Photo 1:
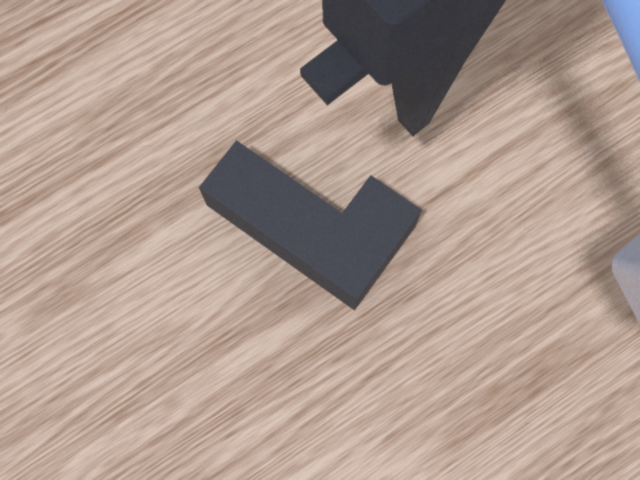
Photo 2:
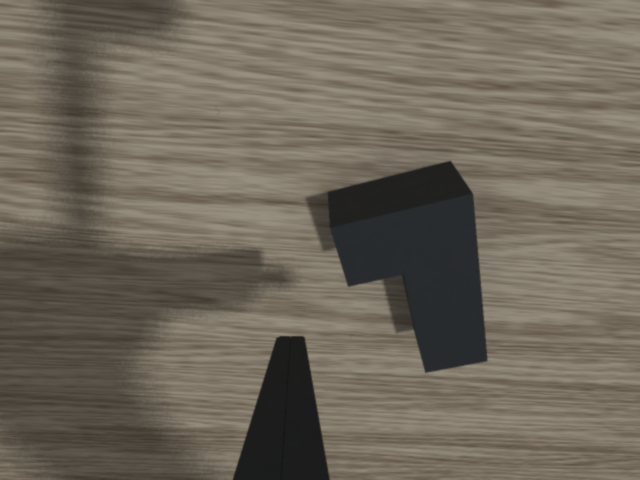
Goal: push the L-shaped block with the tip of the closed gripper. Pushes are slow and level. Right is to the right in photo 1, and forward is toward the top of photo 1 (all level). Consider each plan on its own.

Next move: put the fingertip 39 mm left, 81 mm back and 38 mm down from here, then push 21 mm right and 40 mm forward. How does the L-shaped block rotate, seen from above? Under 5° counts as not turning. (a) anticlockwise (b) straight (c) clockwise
a

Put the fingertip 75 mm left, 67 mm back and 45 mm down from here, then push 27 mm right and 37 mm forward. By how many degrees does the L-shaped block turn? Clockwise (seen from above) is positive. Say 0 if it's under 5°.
18

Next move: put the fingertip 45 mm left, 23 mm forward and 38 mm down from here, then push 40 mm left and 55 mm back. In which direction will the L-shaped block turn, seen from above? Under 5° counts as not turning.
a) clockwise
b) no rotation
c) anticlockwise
c

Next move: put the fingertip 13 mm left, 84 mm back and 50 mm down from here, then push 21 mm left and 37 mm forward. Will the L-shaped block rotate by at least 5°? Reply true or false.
false

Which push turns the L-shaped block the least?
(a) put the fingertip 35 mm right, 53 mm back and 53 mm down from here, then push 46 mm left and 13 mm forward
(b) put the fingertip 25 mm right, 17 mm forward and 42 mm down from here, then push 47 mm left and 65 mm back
(a)

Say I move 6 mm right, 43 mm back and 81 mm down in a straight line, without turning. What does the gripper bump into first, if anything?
The L-shaped block

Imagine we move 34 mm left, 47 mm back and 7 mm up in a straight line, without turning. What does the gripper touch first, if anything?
Nothing

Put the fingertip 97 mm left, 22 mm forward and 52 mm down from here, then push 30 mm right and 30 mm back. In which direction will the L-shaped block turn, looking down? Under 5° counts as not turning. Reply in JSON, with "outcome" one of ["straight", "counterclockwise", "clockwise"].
{"outcome": "straight"}

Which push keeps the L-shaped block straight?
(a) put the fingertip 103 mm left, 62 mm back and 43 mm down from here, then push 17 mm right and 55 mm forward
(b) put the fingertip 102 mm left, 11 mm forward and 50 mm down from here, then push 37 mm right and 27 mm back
(b)

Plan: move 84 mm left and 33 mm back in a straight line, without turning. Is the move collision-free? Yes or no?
Yes

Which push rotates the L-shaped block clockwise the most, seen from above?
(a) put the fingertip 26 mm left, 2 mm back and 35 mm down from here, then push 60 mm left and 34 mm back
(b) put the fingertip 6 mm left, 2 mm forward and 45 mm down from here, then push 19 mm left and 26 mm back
(b)

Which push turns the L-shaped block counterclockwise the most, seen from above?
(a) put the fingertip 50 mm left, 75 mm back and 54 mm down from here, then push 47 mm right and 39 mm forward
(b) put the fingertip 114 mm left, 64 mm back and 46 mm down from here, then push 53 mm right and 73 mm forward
(a)
